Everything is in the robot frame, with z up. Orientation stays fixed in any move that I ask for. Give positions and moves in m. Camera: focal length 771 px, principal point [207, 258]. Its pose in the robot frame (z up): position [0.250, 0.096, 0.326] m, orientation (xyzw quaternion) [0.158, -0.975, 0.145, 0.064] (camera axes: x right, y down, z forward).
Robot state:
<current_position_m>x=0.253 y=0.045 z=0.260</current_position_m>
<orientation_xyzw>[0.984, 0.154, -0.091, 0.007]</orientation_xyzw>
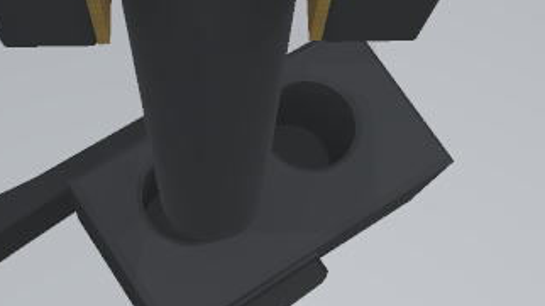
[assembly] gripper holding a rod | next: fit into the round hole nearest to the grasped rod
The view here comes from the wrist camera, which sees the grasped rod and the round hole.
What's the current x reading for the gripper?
0.253

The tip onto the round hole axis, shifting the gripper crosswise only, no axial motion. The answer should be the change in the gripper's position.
x=0.004 y=-0.002 z=0.000

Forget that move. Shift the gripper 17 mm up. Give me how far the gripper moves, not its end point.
x=0.000 y=0.000 z=0.017
